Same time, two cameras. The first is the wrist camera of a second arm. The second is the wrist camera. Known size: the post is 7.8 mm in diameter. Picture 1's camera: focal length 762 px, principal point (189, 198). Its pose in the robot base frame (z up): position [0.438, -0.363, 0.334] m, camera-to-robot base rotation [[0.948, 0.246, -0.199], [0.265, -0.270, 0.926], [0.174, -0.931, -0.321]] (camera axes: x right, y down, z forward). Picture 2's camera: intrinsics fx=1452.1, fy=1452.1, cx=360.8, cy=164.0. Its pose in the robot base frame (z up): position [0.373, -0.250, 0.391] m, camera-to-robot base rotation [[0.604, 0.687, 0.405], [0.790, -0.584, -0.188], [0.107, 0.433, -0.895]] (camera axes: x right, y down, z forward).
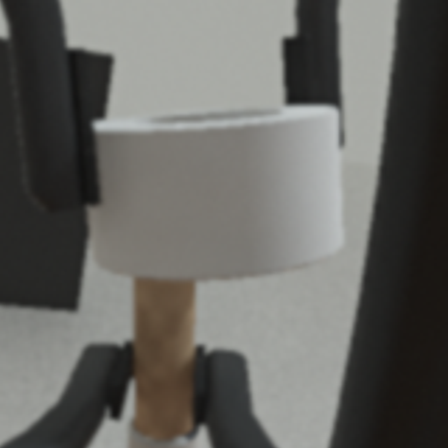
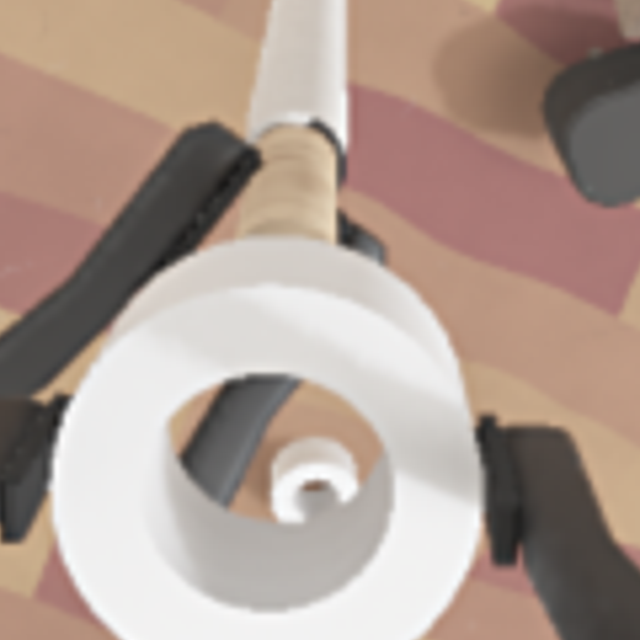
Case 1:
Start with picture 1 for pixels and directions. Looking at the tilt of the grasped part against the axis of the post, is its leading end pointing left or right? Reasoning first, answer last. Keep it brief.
Leading end at (216, 246)
10 mm back along its center line: (210, 157)
If it were straight, that would be at (219, 158)
The difference has a component of 7.9 px left
At about 9.28 px/mm, that's 7.9 / 9.28 = 0.9 mm
Its back end leans asin(0.9 / 10) = 5° that way, so its leading end points right
Answer: right
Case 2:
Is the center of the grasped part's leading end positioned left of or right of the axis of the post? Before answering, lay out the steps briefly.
Leading end at (216, 246), post at (165, 246)
Gap along the axis ≈ 3.0 mm
Pushed straight on, it lands at (215, 272)
Its miss has a component of 51.1 px right
Scale that way ≈ 8.54 px/mm
Offset = 51.1 / 8.54 = 6.0 mm
Answer: right
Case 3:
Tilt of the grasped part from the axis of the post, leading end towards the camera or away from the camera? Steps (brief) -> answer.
Leading end at (216, 246)
10 mm back along its center line: (210, 157)
If it were straight, that would be at (219, 158)
The difference has a component of 2.1 px away from the camera
At about 2.02 px/mm, that's 2.1 / 2.02 = 1.0 mm
Its back end leans asin(1.0 / 10) = 6° that way, so its leading end points towards the camera
Answer: towards
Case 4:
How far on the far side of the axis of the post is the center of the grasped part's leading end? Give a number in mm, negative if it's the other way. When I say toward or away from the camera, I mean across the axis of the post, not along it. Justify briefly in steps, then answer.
Picture 1: leading end at (216, 246), post at (165, 246)
Picture 2: leading end at (278, 417), post at (284, 267)
Let g be the gap along the axis, d the offset away from picture 1's camera, and s the offset to the right in picture 1
s ≈ 6.0 mm
In picture 1 it looks 0.0 mm out along the axis: 0.94 g + 0.33 d - 0.01 s = 0.0
In picture 2 it looks 11.0 mm out along the axis: 0.37 g - 0.79 d + 0.48 s = 11.0
Solving: g = 3.2 mm, d = -8.8 mm
Answer: -8.8
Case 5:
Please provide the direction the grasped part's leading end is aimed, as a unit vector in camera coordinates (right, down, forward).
[0.07, 0.98, 0.17]
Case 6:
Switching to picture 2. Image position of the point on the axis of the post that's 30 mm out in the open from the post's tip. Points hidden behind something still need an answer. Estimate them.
(265, 474)
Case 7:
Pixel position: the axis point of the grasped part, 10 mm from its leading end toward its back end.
(271, 469)
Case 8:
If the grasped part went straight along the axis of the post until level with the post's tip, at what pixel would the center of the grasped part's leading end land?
(279, 398)
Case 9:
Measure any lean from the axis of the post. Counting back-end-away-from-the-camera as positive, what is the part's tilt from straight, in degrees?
-8 degrees
